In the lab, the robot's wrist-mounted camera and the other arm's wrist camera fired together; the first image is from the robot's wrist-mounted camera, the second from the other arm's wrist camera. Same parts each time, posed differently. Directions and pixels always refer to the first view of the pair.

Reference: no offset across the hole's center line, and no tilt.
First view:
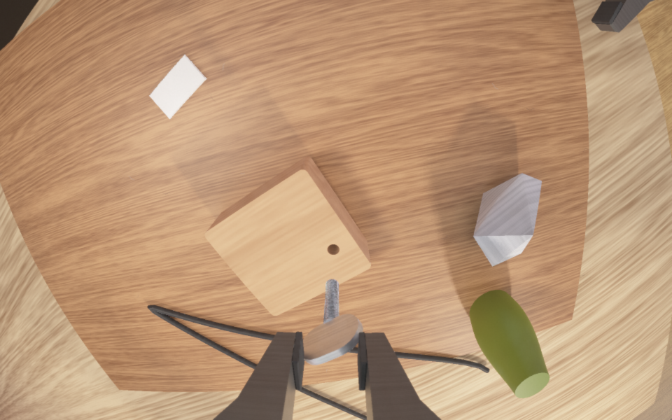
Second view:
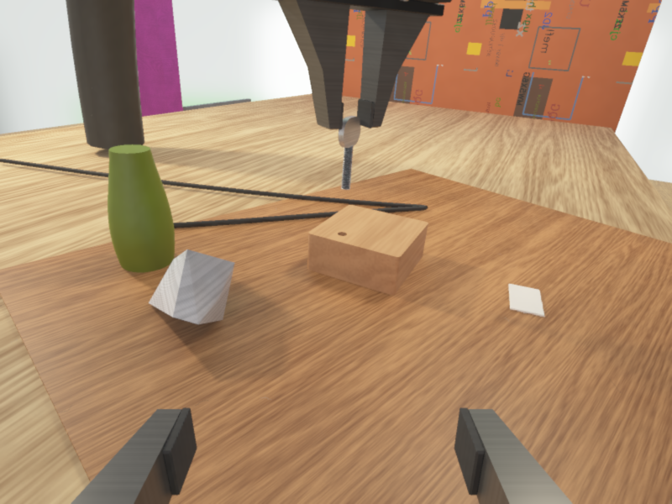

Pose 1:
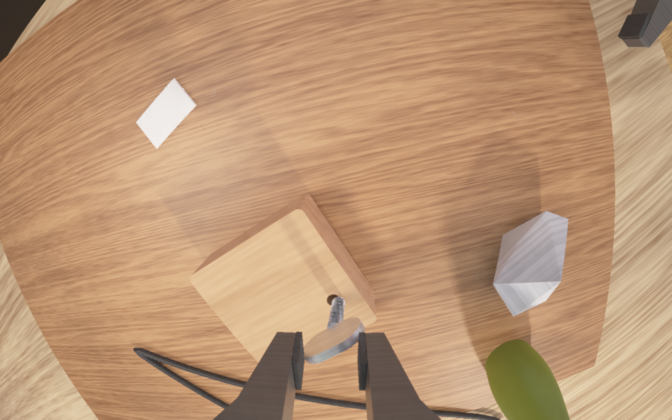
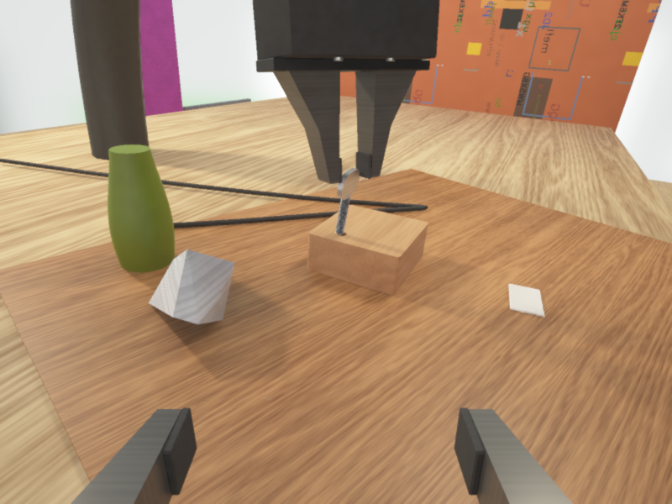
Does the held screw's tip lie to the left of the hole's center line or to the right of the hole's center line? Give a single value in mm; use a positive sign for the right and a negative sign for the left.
2.4

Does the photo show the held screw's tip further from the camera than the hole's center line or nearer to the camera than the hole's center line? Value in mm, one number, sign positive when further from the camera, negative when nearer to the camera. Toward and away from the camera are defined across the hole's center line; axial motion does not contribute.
0.1

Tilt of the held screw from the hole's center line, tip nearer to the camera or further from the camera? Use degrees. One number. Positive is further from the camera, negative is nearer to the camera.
8

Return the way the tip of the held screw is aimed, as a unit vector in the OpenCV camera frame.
[0.06, -0.13, 0.99]

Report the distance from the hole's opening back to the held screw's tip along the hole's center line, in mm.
1.3

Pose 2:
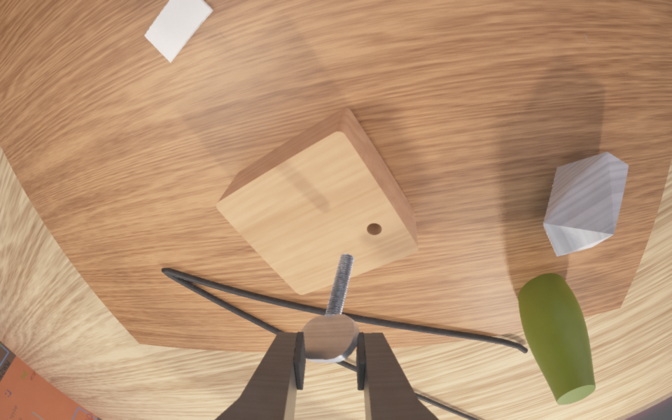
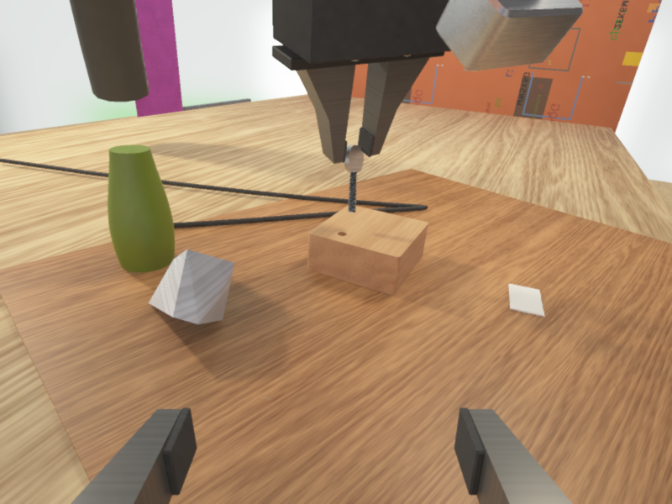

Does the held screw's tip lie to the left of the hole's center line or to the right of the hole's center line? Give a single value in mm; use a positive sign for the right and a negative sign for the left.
-10.2

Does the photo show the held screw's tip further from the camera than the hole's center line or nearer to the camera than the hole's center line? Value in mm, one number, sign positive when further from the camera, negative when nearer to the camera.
6.2

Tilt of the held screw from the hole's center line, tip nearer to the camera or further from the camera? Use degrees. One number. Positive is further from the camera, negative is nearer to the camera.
-14

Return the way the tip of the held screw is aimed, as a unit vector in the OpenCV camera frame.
[0.21, -0.74, 0.64]

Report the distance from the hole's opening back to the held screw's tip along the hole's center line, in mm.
12.2

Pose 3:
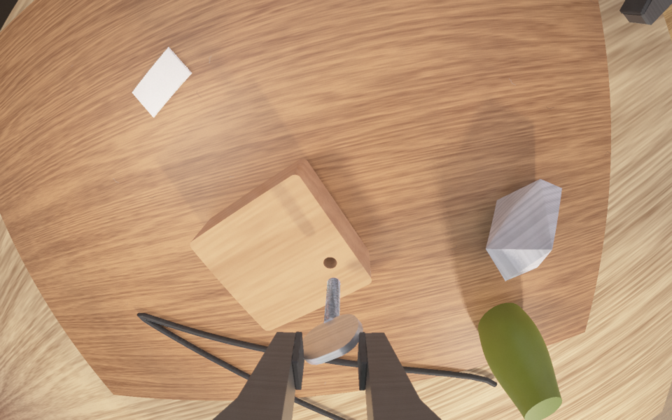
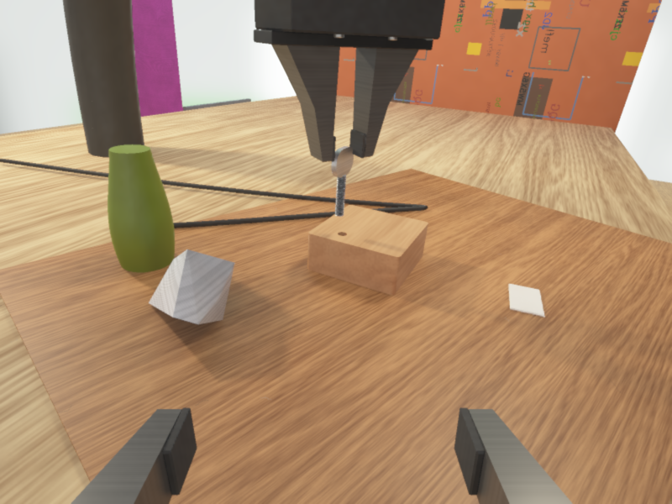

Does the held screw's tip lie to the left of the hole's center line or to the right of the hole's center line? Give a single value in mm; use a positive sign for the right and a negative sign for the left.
2.3

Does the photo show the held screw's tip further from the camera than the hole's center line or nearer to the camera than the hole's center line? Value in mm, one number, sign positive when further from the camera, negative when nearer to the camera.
1.8

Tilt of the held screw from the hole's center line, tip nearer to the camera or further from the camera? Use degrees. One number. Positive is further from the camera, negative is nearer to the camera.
0

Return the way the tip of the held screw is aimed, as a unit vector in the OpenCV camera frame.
[0.02, -0.40, 0.92]

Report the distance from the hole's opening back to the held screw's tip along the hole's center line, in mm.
13.4

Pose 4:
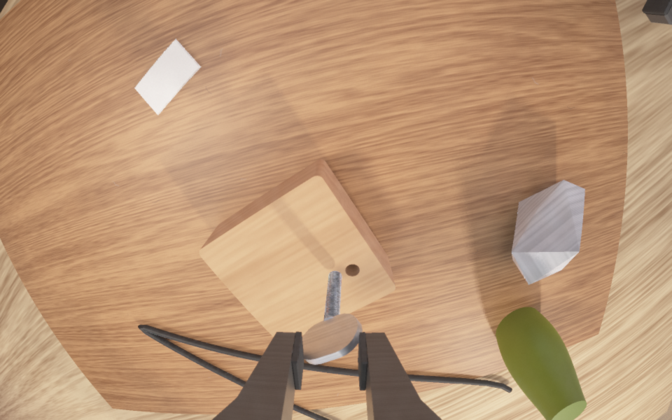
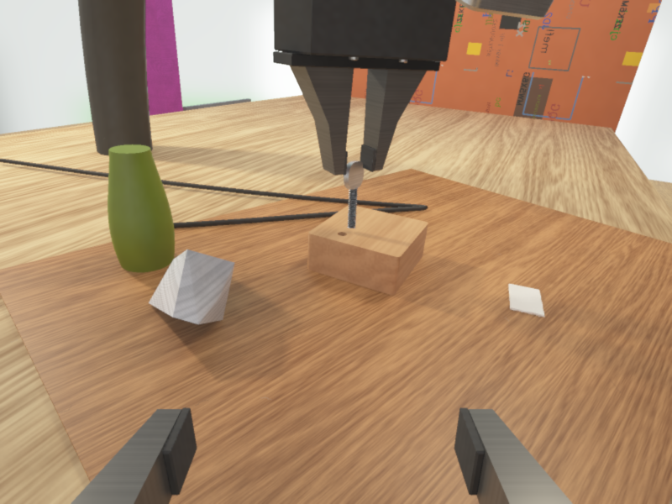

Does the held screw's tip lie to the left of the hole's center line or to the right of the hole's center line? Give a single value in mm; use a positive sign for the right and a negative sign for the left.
-7.6

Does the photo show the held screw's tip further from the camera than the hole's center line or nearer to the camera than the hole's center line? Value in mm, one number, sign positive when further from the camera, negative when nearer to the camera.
0.5

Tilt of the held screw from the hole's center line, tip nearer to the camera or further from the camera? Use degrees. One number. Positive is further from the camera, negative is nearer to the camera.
-7

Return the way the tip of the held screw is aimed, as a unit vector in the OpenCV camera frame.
[0.05, -0.49, 0.87]

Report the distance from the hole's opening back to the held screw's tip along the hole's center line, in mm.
3.2
